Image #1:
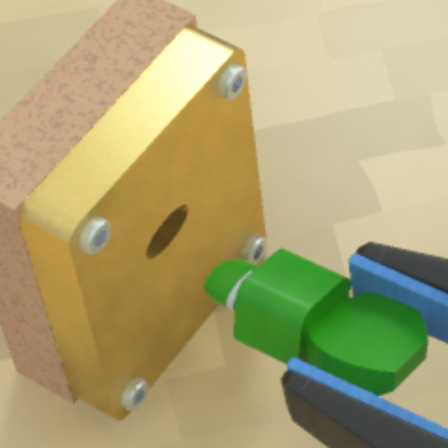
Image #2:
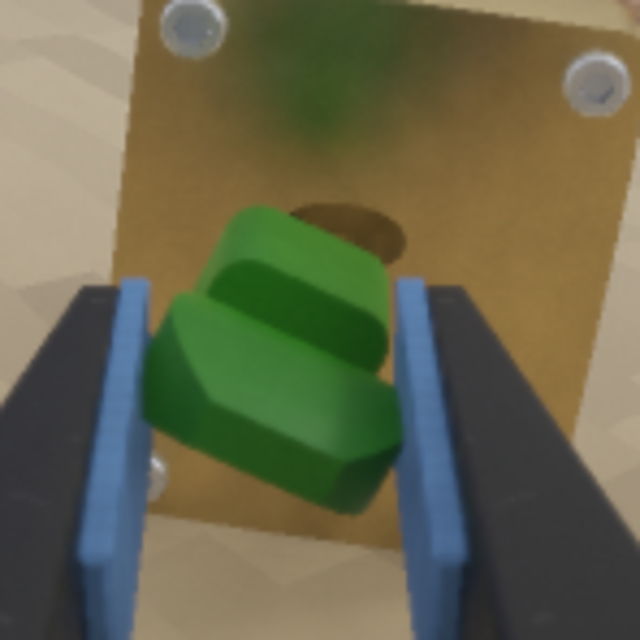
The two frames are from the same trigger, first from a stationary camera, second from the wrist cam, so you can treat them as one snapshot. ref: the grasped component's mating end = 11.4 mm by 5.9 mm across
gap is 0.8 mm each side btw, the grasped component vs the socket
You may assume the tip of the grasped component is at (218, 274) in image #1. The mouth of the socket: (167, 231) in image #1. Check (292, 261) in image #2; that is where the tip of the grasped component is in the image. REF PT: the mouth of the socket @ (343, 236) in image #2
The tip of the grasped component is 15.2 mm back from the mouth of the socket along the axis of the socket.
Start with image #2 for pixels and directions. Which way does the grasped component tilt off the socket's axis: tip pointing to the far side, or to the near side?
Far side
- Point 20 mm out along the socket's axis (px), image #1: (257, 279)
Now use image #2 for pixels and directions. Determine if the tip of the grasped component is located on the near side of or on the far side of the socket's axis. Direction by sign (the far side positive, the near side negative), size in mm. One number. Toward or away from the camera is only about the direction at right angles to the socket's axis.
-3.6
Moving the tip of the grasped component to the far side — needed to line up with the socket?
Yes
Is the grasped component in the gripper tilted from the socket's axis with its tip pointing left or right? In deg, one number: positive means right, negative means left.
-1
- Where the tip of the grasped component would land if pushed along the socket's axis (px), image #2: (302, 199)
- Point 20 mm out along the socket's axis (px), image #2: (334, 323)
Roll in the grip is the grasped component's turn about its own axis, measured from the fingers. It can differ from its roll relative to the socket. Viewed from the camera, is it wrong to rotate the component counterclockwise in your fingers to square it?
No
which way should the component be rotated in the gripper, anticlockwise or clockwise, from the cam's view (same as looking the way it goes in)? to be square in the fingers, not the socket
anticlockwise
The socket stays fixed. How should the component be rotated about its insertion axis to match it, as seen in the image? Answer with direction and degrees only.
counterclockwise 18 degrees
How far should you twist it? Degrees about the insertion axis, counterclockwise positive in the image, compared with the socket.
+18
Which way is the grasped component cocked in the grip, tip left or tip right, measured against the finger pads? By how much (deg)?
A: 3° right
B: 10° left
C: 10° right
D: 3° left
A
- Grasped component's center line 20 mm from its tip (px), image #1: (312, 318)
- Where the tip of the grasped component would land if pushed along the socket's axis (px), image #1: (149, 238)
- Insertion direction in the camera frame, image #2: [0.08, -0.21, 0.98]
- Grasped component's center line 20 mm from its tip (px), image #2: (281, 345)
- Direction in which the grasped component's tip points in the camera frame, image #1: [-0.84, -0.38, 0.39]
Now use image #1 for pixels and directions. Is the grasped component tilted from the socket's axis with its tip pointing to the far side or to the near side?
Far side
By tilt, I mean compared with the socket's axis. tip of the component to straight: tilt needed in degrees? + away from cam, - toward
-3°
